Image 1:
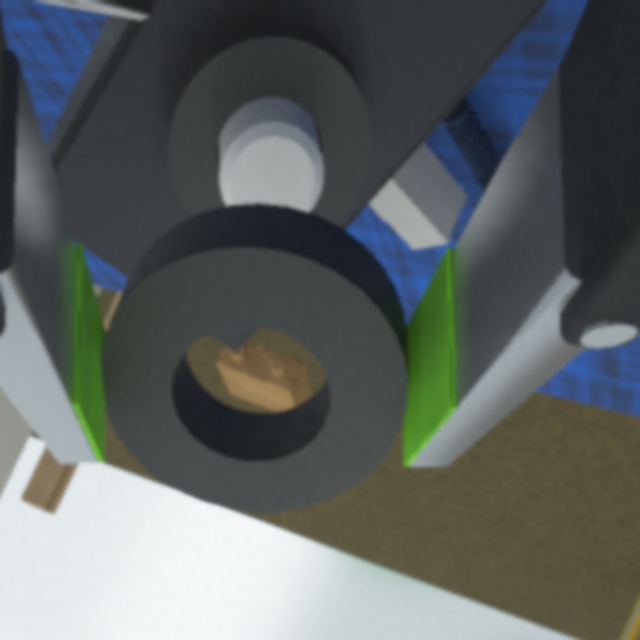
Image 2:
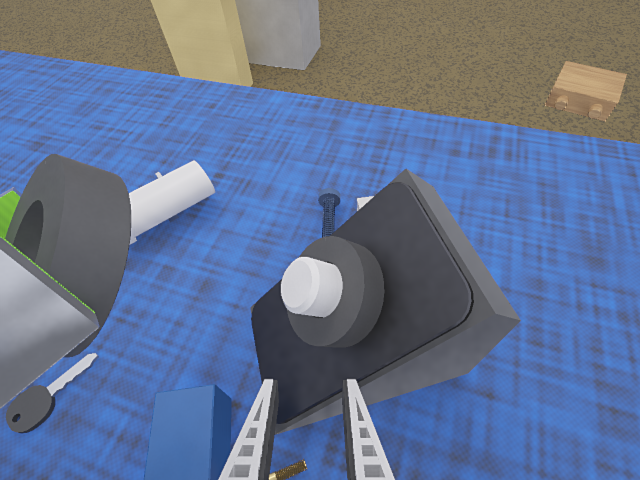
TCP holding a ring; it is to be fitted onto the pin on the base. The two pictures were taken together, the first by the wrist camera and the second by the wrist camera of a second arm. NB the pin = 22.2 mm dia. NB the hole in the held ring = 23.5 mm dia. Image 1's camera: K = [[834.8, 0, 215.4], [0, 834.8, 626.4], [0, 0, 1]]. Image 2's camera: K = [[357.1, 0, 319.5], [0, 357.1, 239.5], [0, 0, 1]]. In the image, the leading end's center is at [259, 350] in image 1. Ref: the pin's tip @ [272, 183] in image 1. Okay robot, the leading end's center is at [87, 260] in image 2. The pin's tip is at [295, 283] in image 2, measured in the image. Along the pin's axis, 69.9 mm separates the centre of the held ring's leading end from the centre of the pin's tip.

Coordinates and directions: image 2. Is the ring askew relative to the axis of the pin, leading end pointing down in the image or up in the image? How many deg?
Up, 1.5°
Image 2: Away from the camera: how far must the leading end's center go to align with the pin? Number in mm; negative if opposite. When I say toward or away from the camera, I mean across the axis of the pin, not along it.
4.1
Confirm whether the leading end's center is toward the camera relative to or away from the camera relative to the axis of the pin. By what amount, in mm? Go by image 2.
Toward, 4.1 mm
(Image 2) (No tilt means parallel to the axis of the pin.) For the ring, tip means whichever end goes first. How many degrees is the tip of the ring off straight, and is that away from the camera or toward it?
7.9°, away from the camera
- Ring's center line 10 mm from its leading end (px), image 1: [252, 388]
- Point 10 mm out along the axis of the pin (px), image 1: [274, 204]
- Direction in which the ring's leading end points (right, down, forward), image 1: [0.14, -0.77, 0.62]
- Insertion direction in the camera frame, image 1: [0.00, -0.77, 0.63]
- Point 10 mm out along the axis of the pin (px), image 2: [275, 279]
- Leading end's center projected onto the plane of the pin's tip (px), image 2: [299, 298]
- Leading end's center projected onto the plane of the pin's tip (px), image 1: [247, 162]
